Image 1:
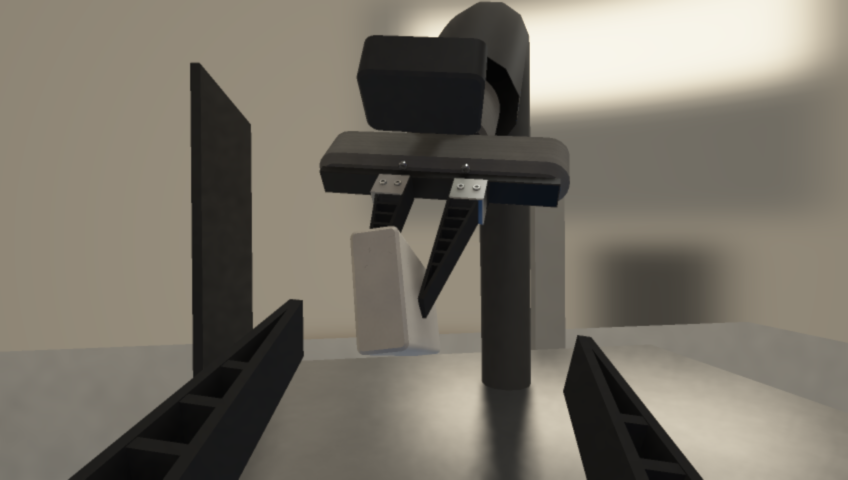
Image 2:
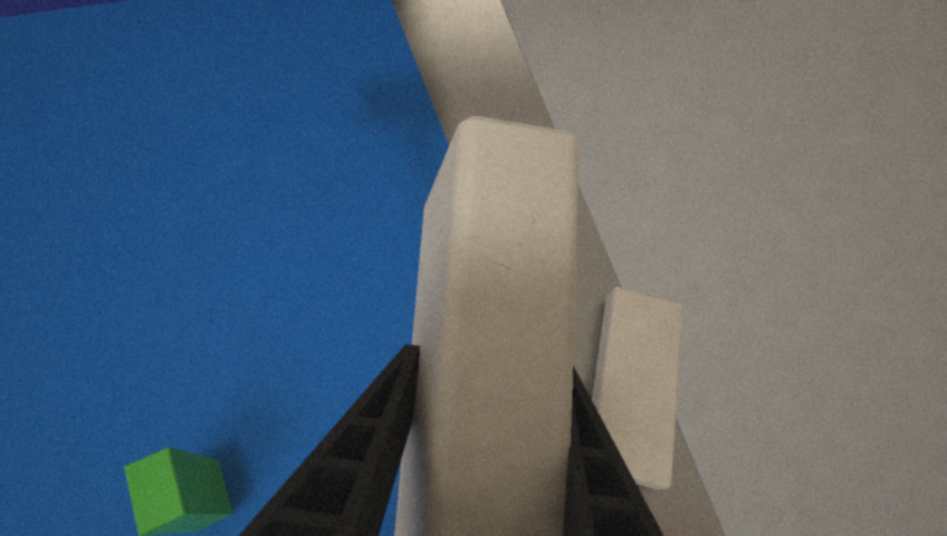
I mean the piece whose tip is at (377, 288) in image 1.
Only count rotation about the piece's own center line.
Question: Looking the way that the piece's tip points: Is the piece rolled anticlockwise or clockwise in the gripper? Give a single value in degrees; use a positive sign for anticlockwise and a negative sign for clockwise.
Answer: -14

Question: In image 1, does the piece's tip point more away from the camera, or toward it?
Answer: Toward

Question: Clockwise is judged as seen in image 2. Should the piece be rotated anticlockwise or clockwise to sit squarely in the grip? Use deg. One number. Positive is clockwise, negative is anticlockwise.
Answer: -14
